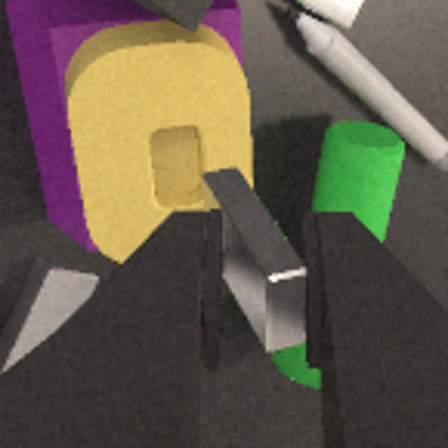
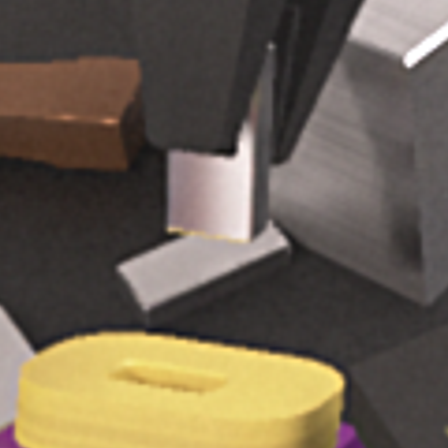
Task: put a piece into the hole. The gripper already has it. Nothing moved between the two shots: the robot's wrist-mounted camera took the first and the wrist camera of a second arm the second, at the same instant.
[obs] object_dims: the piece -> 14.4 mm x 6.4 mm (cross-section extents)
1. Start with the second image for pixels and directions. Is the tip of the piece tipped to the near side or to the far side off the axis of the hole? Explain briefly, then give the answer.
If it were straight, the piece would be seen about 77° from end-on
It's seen about 69° from end-on
Its tail end leans 77 - 69 = 8° to the near side, so its tip points to the far side
Answer: Far side

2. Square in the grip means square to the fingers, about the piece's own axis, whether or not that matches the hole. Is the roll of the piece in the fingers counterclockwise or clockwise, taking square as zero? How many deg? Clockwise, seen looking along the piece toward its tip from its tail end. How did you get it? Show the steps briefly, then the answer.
Across its tip, its midline runs from (178, 224) to (257, 237)
Square in the fingers, that would run from (177, 225) to (257, 237)
So it's rolled about 1° clockwise
Answer: Clockwise, 1°

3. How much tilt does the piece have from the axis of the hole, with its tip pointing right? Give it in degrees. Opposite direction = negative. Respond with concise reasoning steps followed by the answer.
Tip at (217, 231)
10 mm back along its center line: (219, 168)
If it were straight, that would be at (223, 165)
The difference has a component of 4.1 px left
At about 6.7 px/mm, that's 4.1 / 6.7 = 0.6 mm
Its tail end leans asin(0.6 / 10) = 3° that way, so its tip points right
Answer: +3

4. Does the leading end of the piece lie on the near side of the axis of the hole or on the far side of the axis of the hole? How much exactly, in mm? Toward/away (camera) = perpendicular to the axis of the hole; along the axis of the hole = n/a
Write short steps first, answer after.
The second image: tip at (217, 231), hole at (167, 376)
The first image: tip at (219, 204), hole at (178, 169)
Let g be the gap along the axis, d the offset away from the second image's camera, and s the offset to the right in the second image
s ≈ 5.3 mm
In the second image it looks 21.3 mm out along the axis: 0.95 g + 0.3 d = 21.3
In the first image it looks 5.1 mm across the axis (right is positive): -0.97 d - 0.25 s = 5.1
Solving: g = 24.5 mm, d = -6.6 mm
Answer: Near side, 6.6 mm
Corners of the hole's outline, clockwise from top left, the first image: (148, 132), (200, 126), (205, 204), (157, 211)
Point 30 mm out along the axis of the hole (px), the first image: (205, 263)
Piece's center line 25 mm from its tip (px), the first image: (275, 293)
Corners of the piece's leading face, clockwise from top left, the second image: (169, 230), (186, 219), (264, 231), (249, 243)
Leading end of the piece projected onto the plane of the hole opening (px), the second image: (202, 390)
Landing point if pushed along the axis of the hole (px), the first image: (195, 132)

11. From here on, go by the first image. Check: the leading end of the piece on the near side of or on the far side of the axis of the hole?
Near side

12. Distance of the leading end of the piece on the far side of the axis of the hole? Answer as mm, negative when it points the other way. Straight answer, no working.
-6.7
